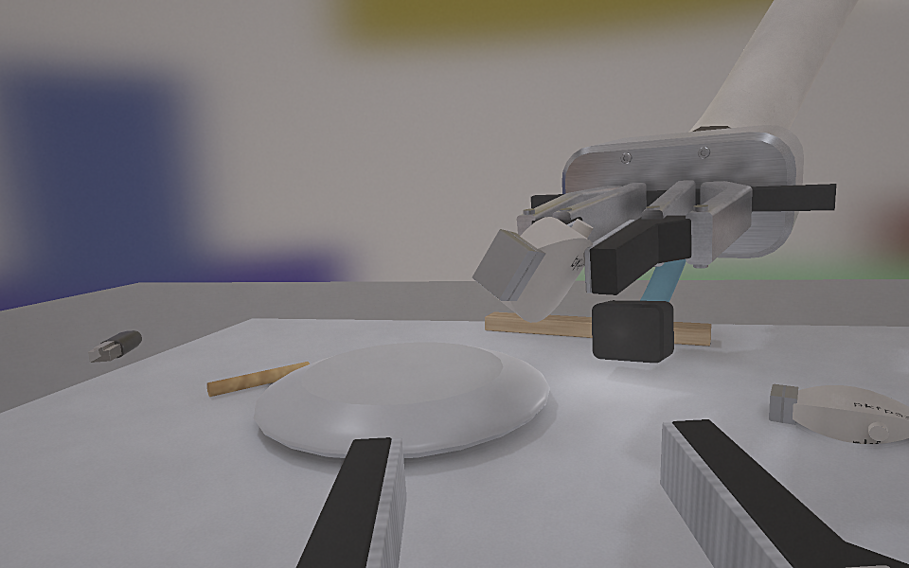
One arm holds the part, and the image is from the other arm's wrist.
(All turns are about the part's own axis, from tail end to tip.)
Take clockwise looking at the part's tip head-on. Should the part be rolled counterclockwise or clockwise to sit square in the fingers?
Counterclockwise
